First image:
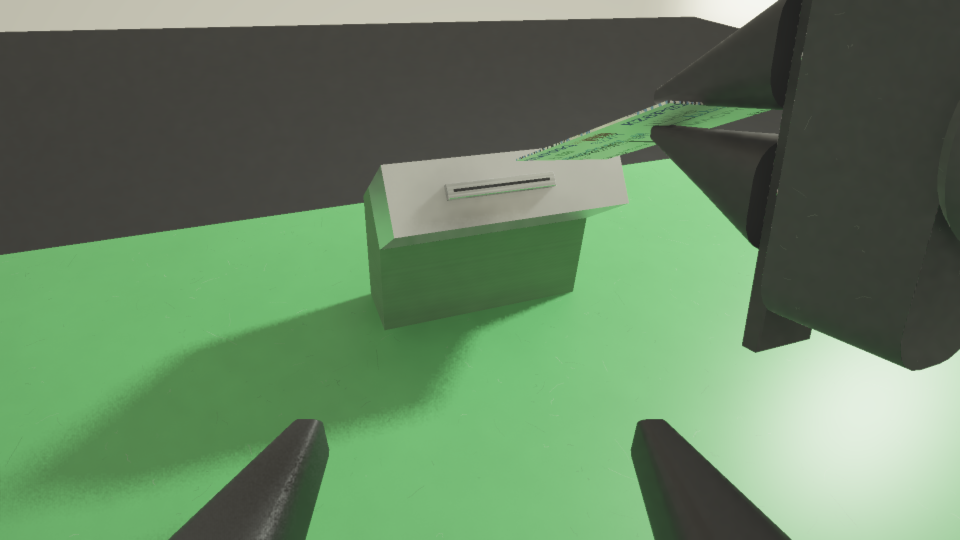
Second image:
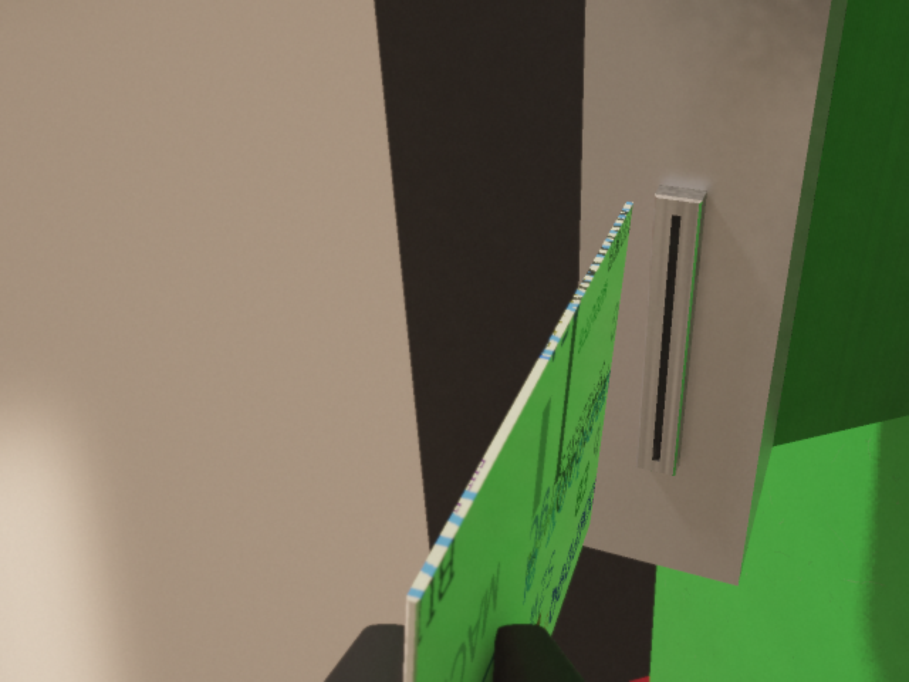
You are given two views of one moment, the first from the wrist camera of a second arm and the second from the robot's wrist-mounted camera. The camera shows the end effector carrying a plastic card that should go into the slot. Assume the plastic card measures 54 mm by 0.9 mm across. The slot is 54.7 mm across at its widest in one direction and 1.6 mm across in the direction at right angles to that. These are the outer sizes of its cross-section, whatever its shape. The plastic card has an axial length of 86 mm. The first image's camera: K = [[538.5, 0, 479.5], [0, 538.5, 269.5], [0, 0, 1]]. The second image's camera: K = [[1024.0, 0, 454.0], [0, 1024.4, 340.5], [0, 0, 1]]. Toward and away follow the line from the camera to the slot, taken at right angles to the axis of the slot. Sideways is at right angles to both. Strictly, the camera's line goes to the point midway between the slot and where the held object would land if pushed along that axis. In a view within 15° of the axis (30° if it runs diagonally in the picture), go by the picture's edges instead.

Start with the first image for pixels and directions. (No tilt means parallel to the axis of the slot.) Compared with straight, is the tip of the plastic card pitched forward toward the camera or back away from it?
The tip is pitched forward toward the camera.

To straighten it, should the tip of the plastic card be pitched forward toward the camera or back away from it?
The tip should be pitched back away from the camera.

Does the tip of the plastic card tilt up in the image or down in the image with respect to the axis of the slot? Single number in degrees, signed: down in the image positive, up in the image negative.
-7.9

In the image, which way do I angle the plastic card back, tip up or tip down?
Tip down

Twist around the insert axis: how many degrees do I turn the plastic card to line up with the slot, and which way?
2.5°, counterclockwise

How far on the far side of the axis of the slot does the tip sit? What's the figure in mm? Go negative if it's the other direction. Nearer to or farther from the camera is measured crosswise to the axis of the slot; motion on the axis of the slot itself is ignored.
+17.2

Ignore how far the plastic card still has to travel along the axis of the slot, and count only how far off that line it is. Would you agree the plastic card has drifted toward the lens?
No
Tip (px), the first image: [563, 159]
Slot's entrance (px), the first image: [503, 184]
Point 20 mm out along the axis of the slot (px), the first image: [518, 174]
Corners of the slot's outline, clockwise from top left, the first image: [454, 188], [548, 177], [549, 180], [455, 192]
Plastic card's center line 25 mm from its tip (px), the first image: [599, 147]
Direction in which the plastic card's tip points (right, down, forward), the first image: [-0.48, 0.03, 0.87]
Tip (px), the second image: [607, 374]
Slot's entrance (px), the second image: [665, 348]
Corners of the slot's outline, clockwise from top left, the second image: [671, 218], [680, 220], [660, 458], [652, 457]
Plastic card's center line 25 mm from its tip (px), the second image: [571, 461]
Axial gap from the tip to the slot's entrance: 34.1 mm
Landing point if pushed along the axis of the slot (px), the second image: [661, 262]
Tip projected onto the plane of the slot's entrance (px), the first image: [533, 177]

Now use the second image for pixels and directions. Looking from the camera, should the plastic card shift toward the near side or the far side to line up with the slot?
Far side

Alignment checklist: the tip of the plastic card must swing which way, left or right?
right

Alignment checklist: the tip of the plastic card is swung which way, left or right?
left
